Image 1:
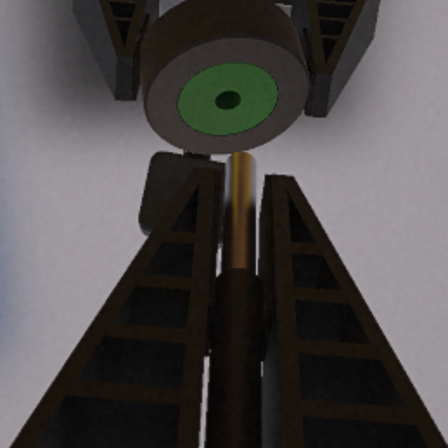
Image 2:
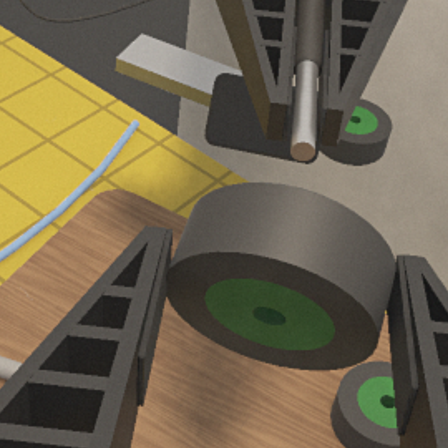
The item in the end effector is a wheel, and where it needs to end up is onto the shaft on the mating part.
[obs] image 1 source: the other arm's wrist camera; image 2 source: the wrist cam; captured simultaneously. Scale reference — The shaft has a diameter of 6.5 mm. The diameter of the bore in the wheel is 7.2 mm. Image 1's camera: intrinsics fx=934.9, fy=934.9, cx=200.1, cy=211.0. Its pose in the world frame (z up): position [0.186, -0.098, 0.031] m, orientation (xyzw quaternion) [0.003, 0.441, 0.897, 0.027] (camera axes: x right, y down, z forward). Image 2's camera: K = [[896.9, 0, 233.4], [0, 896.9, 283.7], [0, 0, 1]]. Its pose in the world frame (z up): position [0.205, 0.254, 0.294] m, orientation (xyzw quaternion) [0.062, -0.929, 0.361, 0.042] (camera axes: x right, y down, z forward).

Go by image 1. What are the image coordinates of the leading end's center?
(228, 100)
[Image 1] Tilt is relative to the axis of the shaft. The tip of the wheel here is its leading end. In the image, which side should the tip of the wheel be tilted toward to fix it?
Left
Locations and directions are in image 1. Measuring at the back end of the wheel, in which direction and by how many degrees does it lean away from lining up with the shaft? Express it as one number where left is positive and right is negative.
+11°
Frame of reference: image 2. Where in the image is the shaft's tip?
(302, 151)
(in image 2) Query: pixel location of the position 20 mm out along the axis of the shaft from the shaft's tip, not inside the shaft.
(300, 203)
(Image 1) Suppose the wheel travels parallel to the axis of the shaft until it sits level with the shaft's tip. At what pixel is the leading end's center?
(221, 223)
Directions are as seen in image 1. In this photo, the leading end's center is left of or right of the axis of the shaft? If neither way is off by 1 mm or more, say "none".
Left
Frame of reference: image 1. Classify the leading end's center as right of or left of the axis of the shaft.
Left
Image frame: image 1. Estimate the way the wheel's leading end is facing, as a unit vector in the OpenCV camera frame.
[0.13, 0.78, -0.61]
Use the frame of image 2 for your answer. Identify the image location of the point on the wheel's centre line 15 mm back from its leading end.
(272, 306)
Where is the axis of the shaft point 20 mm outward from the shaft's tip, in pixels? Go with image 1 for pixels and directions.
(242, 113)
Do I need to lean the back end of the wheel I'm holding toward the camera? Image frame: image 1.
No.
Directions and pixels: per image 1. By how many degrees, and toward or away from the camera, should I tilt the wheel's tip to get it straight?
13 degrees, toward the camera.
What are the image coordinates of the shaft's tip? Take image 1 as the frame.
(241, 164)
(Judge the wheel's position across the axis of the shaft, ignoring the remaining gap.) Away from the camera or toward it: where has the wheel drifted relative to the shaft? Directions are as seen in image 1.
Away from it
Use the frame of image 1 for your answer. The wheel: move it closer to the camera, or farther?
Closer
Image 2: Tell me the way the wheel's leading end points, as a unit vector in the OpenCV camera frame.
[0.29, -0.83, 0.48]
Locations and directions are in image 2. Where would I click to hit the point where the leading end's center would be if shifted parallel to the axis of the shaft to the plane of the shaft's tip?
(300, 99)
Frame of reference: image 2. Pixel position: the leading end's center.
(291, 247)
